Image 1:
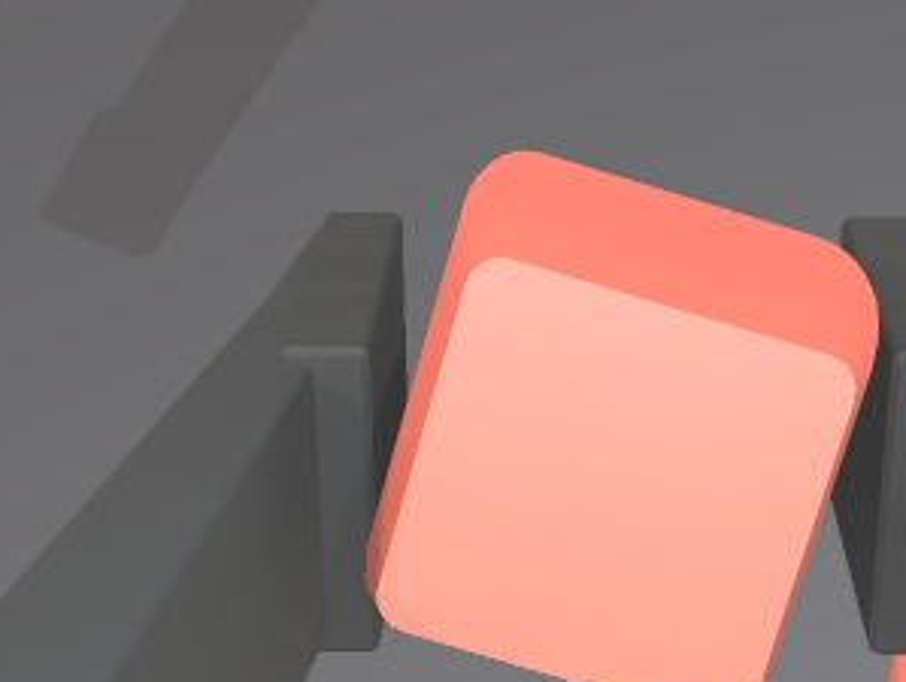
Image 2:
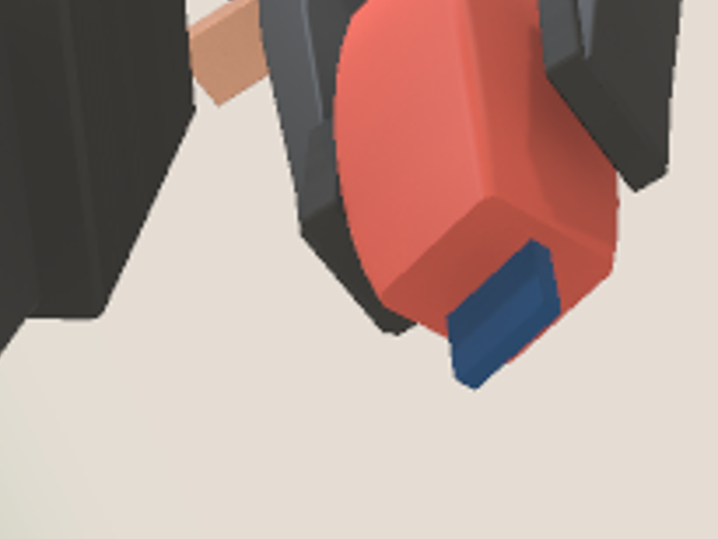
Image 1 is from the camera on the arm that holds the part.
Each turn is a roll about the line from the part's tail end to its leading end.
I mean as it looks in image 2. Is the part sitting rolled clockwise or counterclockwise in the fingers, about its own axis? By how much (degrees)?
Counterclockwise, 16 degrees

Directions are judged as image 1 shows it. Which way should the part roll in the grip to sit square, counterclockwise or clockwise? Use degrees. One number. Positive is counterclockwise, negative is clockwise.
16

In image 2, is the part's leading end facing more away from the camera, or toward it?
Toward
